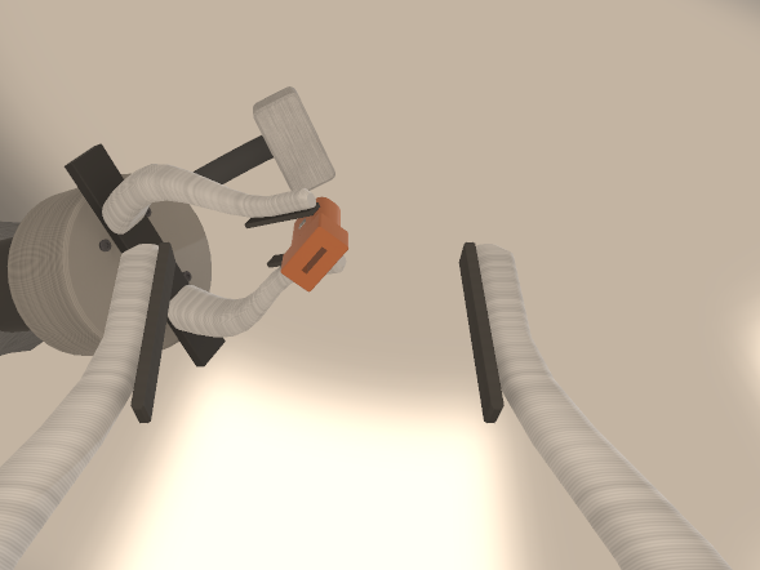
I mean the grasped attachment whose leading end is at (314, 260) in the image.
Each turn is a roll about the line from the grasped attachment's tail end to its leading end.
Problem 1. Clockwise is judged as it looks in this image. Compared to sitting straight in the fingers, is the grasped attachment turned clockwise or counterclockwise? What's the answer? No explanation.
counterclockwise
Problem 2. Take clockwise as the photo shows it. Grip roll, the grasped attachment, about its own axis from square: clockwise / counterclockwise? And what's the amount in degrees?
counterclockwise, 26.8°
